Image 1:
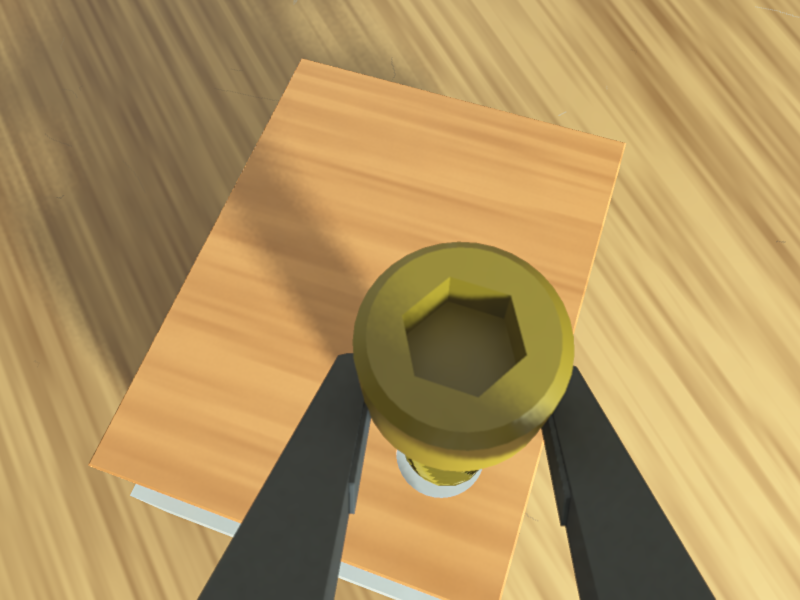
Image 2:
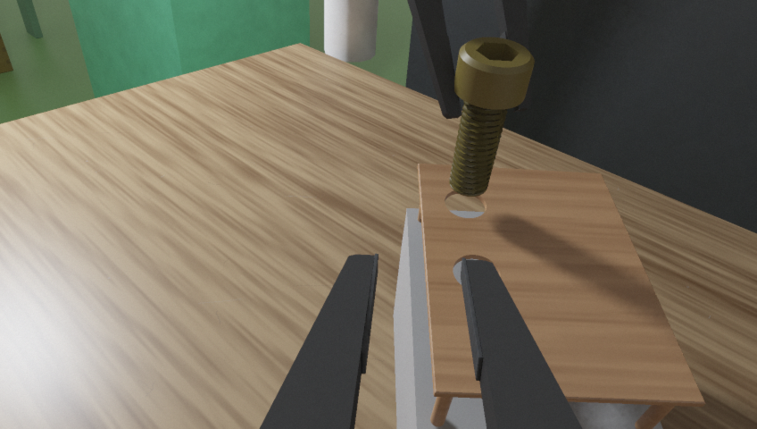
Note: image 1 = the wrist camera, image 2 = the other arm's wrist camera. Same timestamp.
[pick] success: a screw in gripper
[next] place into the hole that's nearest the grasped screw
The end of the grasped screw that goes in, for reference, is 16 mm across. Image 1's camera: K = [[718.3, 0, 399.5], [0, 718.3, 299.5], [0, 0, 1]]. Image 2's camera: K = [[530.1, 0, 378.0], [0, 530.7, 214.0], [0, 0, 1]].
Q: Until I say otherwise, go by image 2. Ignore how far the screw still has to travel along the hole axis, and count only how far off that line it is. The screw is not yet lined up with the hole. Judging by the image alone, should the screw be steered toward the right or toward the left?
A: Toward the right
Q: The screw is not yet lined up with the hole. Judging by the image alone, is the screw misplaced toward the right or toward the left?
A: Toward the left
